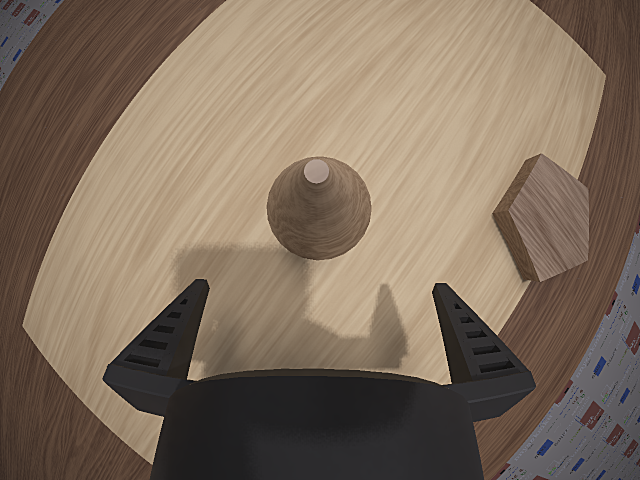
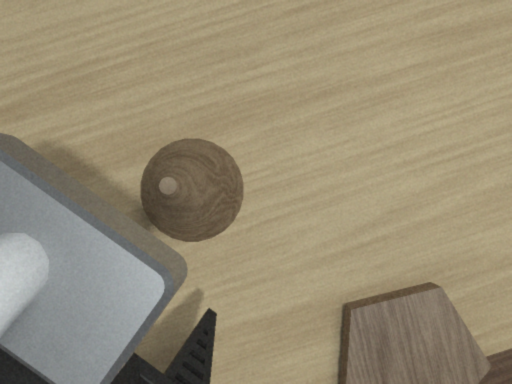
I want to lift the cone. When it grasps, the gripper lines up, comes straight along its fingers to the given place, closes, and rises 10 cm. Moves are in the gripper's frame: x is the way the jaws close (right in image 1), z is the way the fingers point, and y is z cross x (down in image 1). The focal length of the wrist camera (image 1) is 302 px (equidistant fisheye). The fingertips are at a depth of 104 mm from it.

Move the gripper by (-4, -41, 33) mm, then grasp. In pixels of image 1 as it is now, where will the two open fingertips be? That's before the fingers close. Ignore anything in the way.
(204, 142) and (424, 143)

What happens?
It's held firmly, and lifts cleanly.
